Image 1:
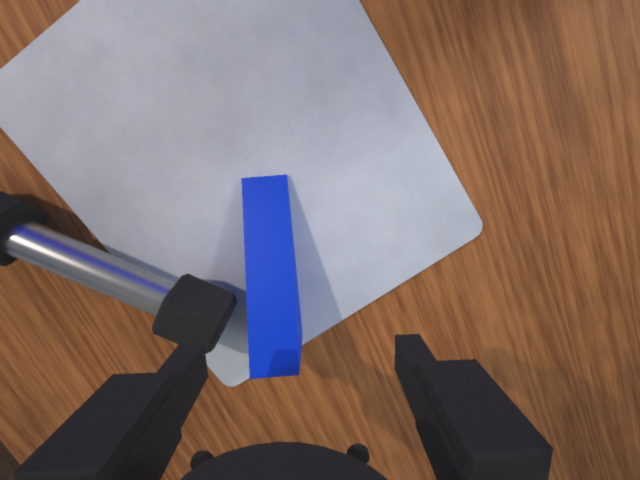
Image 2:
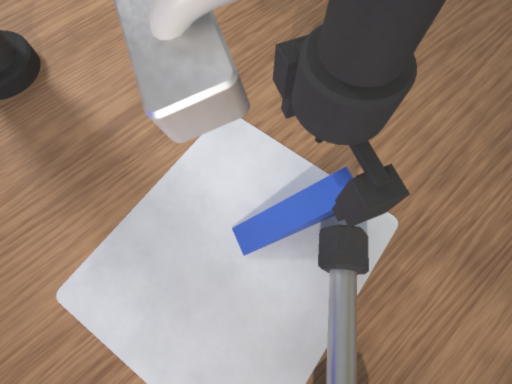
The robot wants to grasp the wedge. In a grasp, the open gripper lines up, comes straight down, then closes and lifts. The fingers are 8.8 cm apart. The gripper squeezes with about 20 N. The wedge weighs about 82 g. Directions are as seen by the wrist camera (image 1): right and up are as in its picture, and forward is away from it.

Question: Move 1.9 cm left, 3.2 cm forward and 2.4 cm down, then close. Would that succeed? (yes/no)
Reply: no
